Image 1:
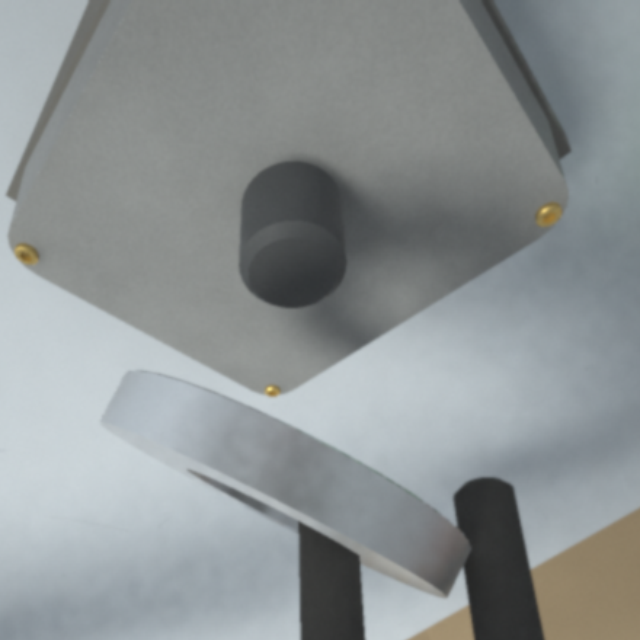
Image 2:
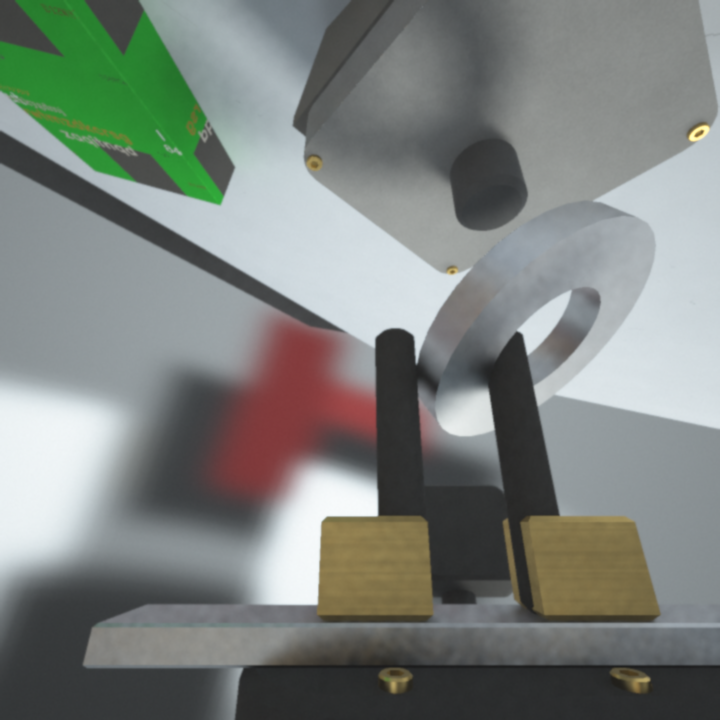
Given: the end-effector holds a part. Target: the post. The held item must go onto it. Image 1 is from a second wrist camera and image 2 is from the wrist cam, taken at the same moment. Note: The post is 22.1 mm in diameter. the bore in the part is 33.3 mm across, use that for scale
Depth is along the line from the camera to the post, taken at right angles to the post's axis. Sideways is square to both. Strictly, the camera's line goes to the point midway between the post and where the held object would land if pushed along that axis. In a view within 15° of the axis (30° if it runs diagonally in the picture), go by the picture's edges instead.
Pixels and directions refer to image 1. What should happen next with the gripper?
Swing the part's rear end 27° right and 18° toward the camera, pivoting on its leading end. Then slide it straight on.
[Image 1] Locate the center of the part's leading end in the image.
[294, 469]
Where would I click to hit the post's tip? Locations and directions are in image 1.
[292, 275]
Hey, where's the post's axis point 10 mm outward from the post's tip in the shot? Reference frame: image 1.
[293, 314]
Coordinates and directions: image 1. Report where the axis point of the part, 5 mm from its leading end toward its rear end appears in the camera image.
[281, 495]
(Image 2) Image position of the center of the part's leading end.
[519, 326]
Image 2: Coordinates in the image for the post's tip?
[491, 209]
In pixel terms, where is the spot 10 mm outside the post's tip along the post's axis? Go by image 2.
[496, 233]
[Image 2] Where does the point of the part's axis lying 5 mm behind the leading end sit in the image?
[534, 338]
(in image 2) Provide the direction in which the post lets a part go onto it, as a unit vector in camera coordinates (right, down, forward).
[0.00, -0.89, 0.45]
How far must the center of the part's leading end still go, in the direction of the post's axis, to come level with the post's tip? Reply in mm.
43.8 mm
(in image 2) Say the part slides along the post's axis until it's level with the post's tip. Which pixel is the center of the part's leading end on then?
[492, 206]
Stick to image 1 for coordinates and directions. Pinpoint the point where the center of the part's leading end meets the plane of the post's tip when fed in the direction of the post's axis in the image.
[292, 280]
